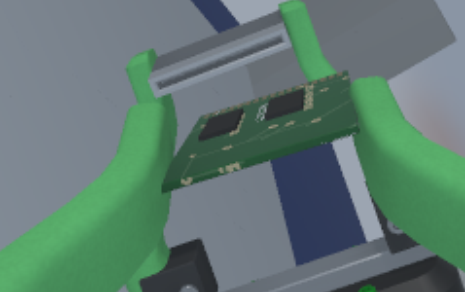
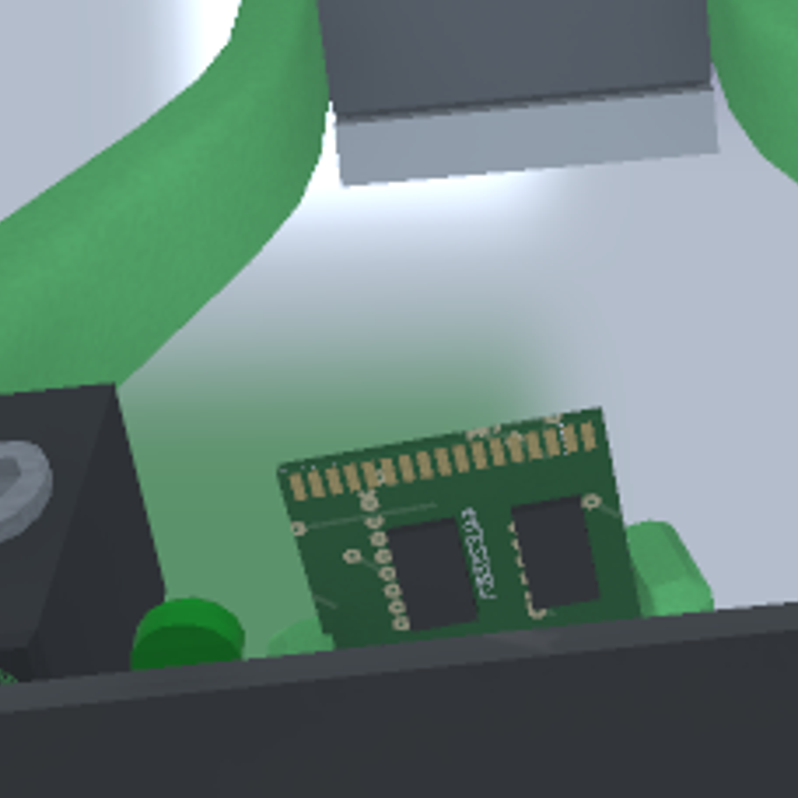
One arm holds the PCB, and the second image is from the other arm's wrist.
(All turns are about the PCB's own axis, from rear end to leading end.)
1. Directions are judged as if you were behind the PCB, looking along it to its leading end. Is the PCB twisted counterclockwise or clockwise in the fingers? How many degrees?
Counterclockwise, 12°
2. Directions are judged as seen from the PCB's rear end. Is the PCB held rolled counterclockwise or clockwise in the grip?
Counterclockwise
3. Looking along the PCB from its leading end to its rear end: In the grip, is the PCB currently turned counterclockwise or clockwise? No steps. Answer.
Clockwise
